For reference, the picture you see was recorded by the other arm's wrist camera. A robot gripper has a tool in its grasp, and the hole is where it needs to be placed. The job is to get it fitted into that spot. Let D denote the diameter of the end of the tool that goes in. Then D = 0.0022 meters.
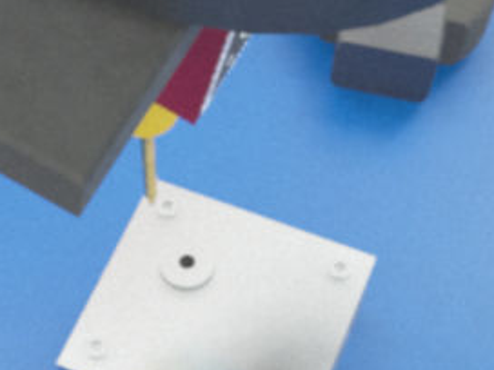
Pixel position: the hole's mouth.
(187, 261)
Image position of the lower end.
(152, 205)
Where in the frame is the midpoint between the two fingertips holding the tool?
(135, 87)
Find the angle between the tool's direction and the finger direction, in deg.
13°
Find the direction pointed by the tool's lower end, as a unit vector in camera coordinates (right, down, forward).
[-0.02, 0.40, 0.92]
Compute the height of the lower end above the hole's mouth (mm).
26.1 mm
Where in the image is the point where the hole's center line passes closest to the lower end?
(185, 182)
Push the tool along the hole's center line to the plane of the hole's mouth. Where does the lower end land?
(157, 282)
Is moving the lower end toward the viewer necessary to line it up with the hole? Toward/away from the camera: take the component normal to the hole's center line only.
no
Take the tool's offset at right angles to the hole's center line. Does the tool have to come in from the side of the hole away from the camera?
No
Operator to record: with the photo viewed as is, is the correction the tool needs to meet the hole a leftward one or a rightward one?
Rightward
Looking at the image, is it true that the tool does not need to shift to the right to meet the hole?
No
